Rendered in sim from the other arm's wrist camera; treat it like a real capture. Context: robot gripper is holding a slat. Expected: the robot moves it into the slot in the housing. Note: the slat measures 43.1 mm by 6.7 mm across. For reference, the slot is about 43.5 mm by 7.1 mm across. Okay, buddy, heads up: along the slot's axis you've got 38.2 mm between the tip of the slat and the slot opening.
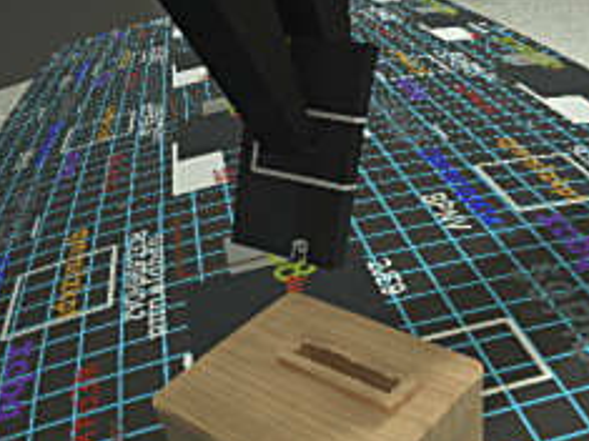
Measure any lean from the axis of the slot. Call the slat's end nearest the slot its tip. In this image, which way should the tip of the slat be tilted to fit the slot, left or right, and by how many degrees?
Right, 15 degrees

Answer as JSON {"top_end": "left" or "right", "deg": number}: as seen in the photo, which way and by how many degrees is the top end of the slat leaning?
{"top_end": "right", "deg": 15}

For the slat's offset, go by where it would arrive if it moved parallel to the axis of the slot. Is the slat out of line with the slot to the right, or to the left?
left

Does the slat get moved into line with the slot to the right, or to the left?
right

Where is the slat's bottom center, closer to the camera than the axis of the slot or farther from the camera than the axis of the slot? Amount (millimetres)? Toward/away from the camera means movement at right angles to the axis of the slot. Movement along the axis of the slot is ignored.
16 mm farther

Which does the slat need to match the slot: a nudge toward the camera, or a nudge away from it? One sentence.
It needs a nudge toward the camera.

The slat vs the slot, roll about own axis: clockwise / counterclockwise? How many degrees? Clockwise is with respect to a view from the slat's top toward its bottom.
7 degrees counterclockwise

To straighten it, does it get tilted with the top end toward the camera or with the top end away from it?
Top toward

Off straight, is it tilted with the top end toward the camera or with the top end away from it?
Top away
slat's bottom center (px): [285, 254]
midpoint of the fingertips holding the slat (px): [311, 134]
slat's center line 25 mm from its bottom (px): [294, 180]
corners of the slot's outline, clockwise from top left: [293, 351], [306, 341], [401, 381], [388, 393]
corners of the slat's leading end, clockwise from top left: [230, 243], [243, 240], [344, 268], [332, 271]
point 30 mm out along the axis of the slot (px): [333, 293]
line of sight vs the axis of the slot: 51 degrees
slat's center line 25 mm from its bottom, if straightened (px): [273, 187]
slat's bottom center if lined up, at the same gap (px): [330, 271]
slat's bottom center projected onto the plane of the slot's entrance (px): [302, 345]
